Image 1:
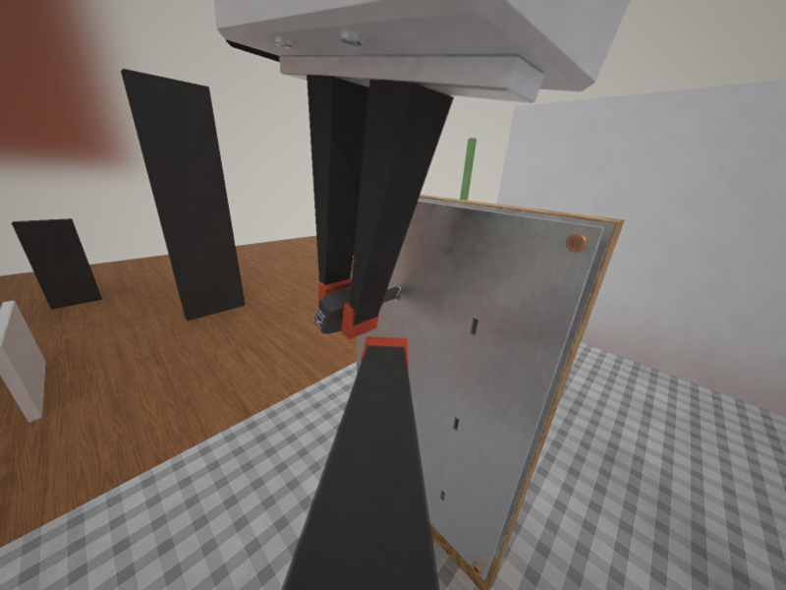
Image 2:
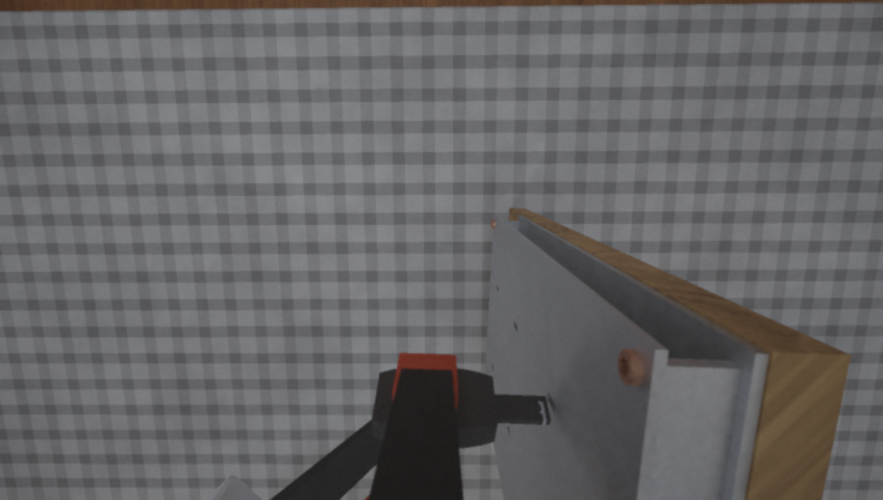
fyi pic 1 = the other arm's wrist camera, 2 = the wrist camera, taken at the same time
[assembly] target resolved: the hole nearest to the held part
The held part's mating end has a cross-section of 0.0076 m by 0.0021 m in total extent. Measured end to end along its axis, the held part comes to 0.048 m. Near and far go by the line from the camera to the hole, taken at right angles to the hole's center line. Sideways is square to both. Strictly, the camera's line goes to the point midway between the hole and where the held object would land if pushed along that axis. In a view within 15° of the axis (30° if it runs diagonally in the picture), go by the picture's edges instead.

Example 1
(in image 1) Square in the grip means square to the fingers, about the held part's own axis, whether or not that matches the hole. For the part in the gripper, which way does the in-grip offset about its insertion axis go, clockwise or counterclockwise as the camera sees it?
clockwise
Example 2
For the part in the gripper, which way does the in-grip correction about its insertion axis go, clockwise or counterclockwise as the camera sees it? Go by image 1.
counterclockwise
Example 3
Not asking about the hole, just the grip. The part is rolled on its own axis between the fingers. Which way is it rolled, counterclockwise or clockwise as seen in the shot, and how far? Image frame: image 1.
Clockwise, 15°
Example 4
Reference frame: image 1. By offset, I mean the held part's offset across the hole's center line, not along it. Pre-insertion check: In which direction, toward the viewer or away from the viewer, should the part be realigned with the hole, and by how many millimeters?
Away from the viewer, 2.1 mm
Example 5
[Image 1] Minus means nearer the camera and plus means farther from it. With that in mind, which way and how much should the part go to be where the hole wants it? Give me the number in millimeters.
+2.1 mm
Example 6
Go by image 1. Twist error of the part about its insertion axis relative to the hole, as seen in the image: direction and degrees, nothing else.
clockwise 25°
